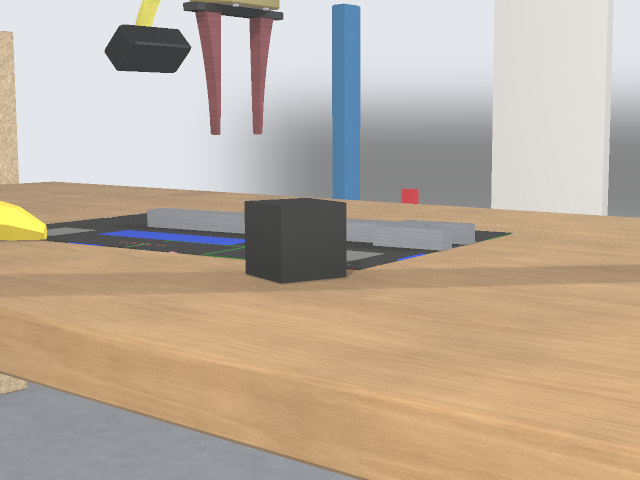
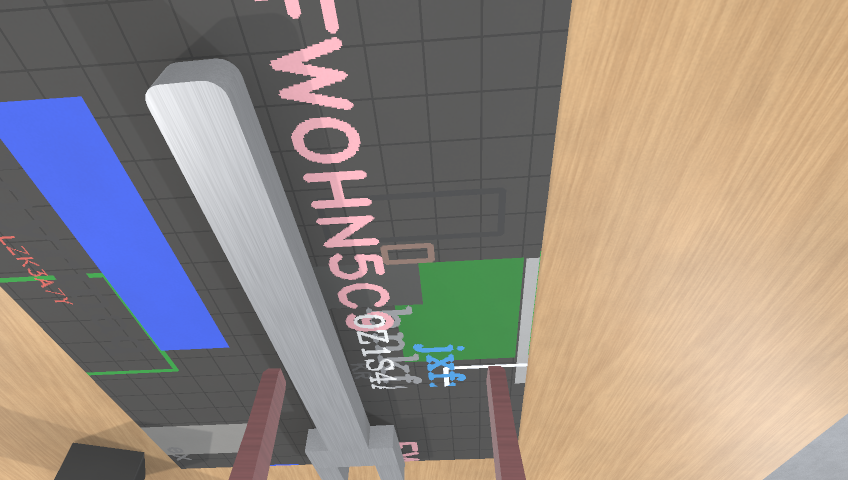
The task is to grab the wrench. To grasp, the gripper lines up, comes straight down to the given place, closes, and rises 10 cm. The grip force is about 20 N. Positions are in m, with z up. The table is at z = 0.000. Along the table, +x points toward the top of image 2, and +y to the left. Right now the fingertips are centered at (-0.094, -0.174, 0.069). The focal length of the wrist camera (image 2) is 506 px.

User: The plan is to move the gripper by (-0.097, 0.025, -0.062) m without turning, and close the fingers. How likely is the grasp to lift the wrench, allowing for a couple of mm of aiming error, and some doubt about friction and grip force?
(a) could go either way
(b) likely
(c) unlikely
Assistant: a

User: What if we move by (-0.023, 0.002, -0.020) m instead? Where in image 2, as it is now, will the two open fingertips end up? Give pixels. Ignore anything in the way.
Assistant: (305, 358) and (465, 356)

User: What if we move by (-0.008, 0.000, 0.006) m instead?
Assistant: (285, 419) and (486, 417)

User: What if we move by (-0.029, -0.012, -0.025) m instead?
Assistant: (358, 353) and (509, 351)
